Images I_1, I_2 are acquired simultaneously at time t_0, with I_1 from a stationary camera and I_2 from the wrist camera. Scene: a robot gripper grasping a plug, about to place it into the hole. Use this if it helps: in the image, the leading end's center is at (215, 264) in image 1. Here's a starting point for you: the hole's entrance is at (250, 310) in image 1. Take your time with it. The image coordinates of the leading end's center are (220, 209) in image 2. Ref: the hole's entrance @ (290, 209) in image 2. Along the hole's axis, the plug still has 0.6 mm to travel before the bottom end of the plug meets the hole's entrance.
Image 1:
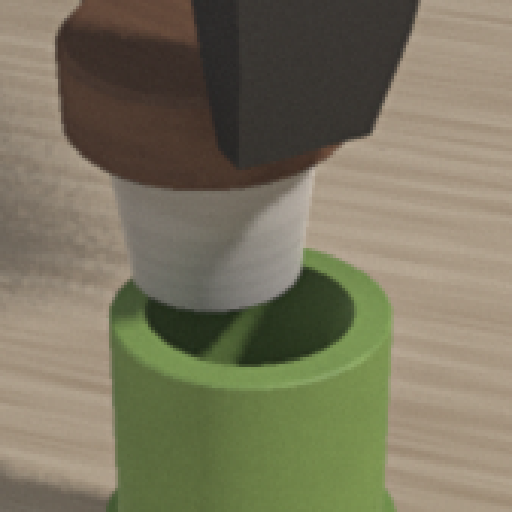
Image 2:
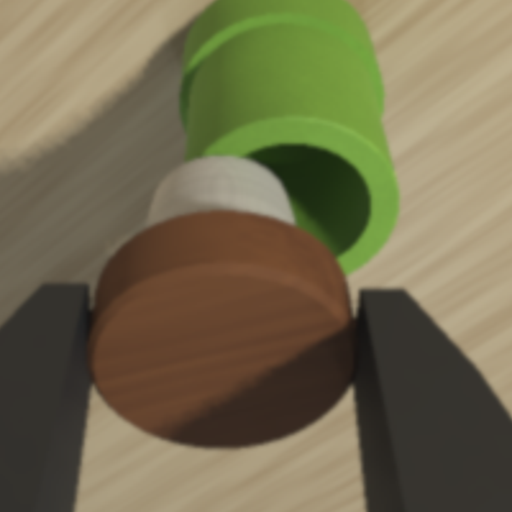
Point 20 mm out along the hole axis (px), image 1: (250, 160)
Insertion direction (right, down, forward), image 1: [0.01, 0.75, 0.66]
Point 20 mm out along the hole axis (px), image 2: (297, 298)
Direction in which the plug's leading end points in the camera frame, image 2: [-0.01, -0.54, 0.84]
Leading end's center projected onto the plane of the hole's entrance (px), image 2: (220, 207)
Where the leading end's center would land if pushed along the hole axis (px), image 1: (215, 268)
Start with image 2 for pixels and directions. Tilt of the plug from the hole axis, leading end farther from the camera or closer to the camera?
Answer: Closer
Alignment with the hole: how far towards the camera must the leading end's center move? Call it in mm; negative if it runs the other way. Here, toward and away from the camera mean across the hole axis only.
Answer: -1
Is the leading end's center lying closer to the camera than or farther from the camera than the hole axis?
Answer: Closer
